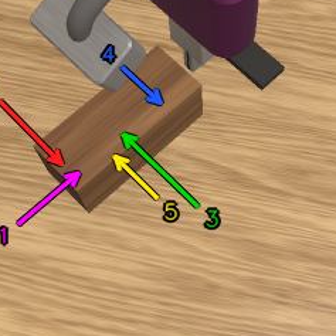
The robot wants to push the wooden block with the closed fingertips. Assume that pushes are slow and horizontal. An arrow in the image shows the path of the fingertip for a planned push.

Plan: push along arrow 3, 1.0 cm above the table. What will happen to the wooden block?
It slides along with almost no turn.
